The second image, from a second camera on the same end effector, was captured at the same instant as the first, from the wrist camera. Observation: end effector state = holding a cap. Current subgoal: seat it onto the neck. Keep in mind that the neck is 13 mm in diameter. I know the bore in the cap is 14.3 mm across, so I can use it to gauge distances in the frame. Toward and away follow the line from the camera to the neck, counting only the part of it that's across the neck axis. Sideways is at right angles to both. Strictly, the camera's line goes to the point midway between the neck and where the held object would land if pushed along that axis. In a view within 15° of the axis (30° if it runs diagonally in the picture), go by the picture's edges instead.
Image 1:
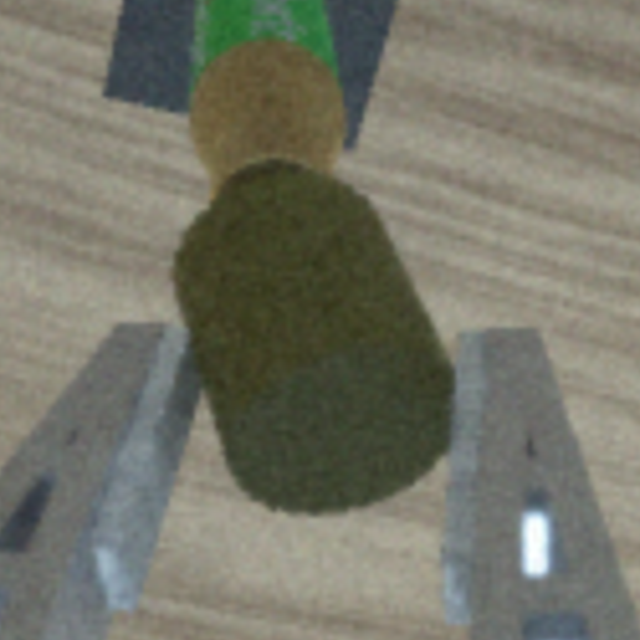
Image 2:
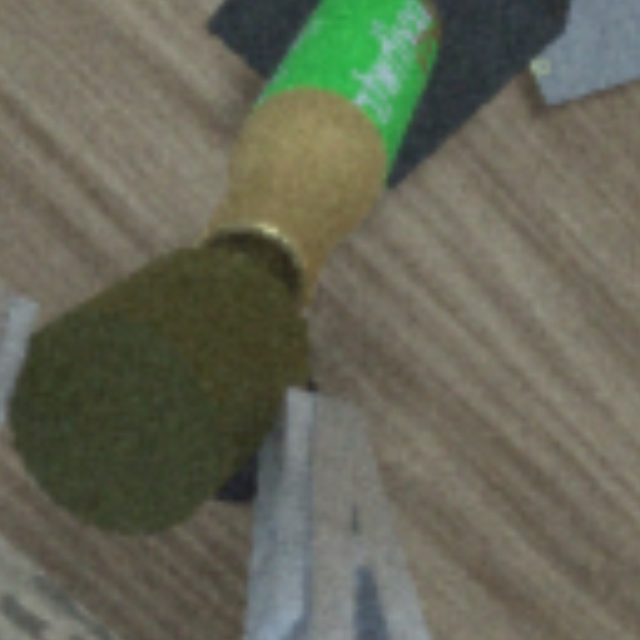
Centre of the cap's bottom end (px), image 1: [279, 259]
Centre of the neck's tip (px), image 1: [275, 216]
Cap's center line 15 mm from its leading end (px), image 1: [323, 373]
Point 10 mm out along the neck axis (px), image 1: [278, 265]
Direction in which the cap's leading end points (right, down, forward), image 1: [-0.36, -0.52, 0.78]
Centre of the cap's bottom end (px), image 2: [214, 345]
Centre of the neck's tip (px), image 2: [249, 277]
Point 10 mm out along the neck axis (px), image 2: [220, 333]
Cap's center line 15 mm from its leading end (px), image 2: [147, 397]
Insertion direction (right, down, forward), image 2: [0.24, -0.41, 0.88]
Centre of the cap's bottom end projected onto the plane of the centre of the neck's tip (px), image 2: [245, 284]
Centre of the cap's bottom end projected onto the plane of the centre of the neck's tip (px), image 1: [274, 207]

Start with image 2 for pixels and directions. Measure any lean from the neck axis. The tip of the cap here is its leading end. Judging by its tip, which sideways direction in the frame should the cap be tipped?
Left

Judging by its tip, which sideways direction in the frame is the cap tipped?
Right

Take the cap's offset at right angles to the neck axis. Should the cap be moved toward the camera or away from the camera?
toward the camera

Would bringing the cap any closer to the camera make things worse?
No

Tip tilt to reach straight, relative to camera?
12.9° toward the camera.

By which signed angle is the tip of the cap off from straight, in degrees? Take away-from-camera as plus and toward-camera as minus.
+12.9°

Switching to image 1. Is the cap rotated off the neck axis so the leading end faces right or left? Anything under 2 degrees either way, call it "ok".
Left

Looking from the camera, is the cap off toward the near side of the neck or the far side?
Near side

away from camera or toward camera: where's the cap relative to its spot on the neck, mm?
toward camera, 1 mm
